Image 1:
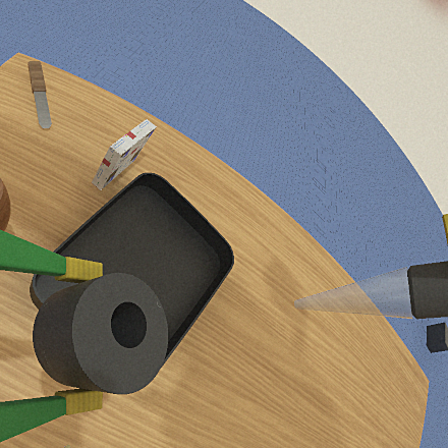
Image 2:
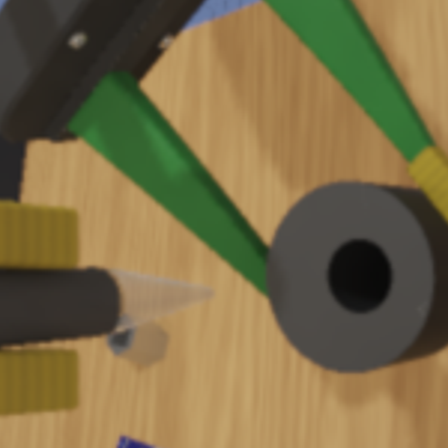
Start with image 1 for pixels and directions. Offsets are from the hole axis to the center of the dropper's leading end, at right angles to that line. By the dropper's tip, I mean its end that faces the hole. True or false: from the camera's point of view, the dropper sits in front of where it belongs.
False

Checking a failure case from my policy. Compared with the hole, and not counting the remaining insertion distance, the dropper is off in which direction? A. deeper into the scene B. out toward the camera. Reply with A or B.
A

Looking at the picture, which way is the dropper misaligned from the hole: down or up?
Up
